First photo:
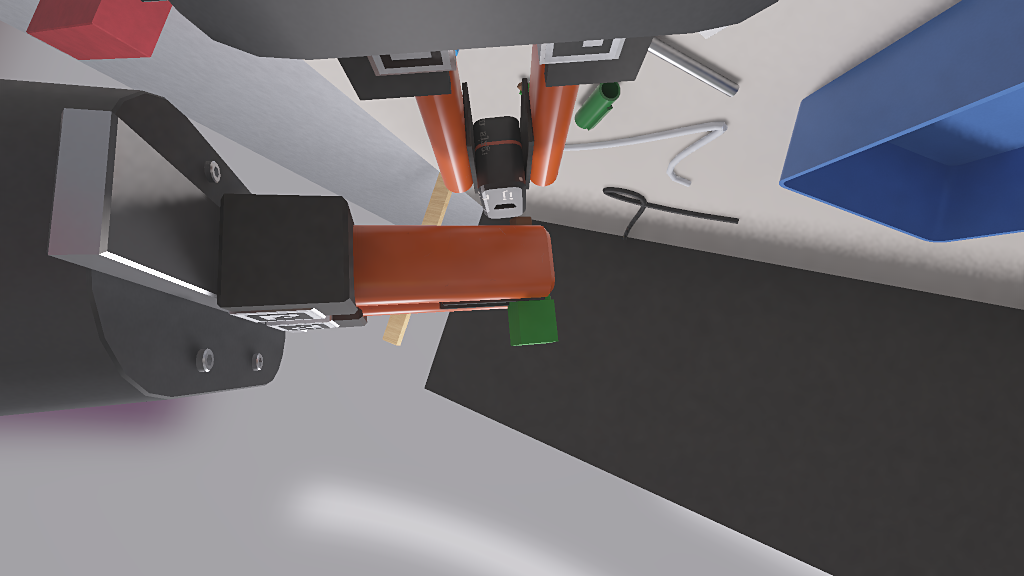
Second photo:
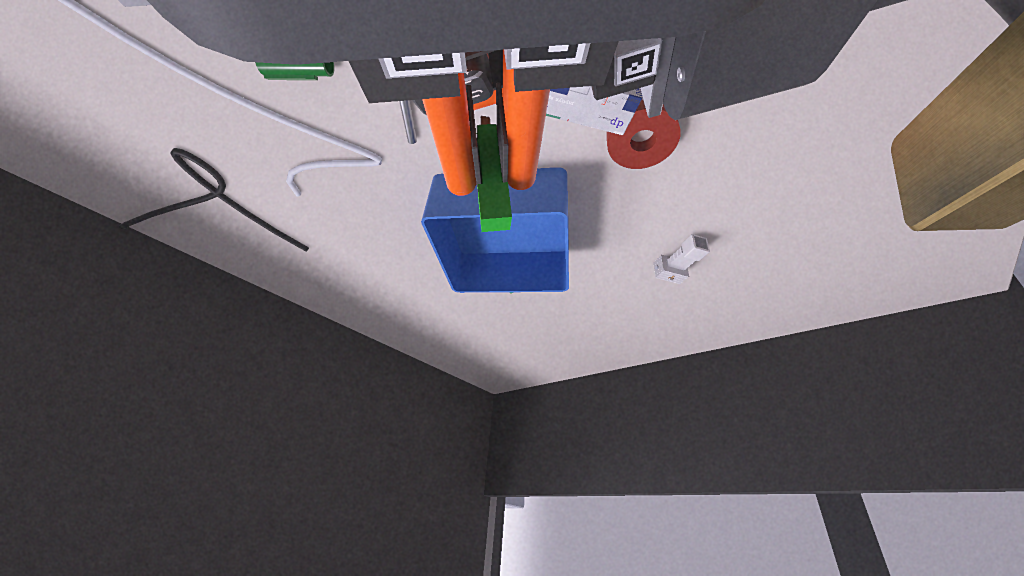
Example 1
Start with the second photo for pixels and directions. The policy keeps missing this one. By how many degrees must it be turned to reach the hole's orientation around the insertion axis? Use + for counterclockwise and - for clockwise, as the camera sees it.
19.5°
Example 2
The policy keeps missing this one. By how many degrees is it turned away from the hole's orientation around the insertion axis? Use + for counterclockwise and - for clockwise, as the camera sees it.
-19.5°
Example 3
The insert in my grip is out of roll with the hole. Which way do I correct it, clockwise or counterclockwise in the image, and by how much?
Counterclockwise, by 19.5°.
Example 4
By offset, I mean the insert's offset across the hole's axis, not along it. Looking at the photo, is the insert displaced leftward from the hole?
No
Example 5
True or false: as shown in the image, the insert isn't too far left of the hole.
True
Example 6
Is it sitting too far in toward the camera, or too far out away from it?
Too far out away from it
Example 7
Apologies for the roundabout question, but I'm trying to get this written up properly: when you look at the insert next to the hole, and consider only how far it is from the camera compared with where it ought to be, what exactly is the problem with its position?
It's too far from the camera
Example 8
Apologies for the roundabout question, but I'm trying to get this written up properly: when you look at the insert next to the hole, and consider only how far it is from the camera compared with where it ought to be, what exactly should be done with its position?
Move it closer to the camera
